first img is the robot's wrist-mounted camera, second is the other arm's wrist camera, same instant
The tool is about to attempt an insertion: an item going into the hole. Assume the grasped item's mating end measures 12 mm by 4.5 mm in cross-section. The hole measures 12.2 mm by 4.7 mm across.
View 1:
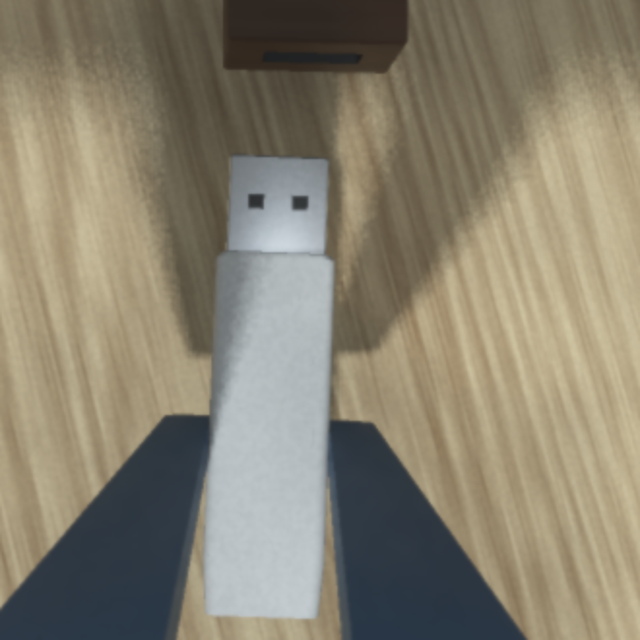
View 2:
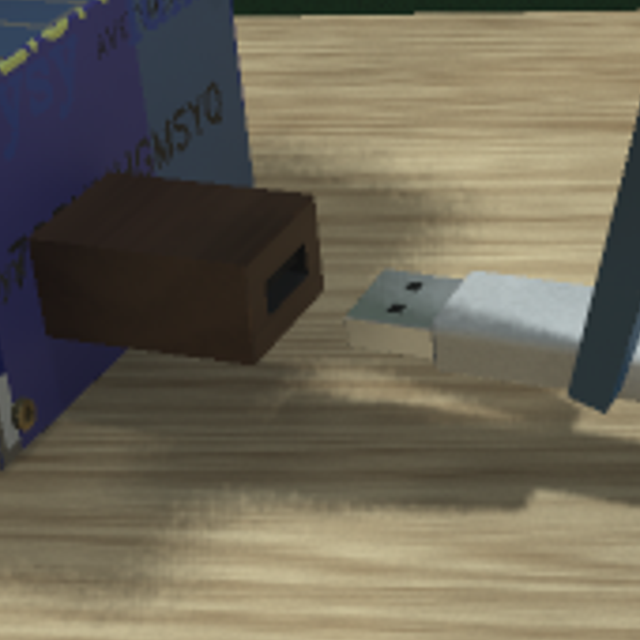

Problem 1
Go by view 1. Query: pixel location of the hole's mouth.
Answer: [312, 58]
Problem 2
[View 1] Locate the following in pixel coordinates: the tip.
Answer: [279, 159]
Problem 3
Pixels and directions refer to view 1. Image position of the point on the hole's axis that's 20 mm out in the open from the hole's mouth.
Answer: [312, 218]
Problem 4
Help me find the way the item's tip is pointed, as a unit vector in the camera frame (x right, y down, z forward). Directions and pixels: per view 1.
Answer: [0.04, -0.99, 0.11]
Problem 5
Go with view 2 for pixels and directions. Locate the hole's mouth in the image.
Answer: [286, 279]
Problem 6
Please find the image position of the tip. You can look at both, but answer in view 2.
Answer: [365, 307]
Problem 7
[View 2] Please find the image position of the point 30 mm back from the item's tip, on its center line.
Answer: [591, 340]
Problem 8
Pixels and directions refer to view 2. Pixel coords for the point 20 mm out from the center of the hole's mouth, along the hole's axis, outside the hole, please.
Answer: [431, 297]
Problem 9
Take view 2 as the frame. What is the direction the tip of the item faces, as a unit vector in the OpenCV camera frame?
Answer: [-0.92, -0.19, 0.34]
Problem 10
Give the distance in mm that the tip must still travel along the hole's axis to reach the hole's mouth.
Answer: 12.7 mm
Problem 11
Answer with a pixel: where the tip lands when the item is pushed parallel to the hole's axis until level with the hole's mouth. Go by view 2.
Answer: [274, 295]
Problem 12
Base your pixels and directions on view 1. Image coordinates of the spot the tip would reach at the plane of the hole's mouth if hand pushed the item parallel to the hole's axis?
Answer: [279, 58]
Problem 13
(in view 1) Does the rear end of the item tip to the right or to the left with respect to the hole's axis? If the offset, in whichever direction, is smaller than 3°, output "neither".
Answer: neither
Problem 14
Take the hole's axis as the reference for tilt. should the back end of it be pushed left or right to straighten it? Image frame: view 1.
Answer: right
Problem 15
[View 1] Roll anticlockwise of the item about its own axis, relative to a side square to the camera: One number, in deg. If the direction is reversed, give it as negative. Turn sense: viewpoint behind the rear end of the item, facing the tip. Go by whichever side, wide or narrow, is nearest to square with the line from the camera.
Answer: 0
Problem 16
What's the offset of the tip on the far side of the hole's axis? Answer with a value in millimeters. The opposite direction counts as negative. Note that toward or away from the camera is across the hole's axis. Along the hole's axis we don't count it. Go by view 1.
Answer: 0.0
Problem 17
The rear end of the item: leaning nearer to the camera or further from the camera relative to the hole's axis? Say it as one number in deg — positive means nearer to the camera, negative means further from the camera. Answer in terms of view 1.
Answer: 1
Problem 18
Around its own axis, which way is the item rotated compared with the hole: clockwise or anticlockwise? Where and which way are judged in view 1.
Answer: Anticlockwise
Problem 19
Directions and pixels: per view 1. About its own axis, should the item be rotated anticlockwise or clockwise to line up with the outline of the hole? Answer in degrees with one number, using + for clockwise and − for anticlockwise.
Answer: 5
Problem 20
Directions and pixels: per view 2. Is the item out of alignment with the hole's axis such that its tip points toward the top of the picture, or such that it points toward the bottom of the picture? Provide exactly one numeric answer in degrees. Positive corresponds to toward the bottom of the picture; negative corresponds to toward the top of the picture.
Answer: -1
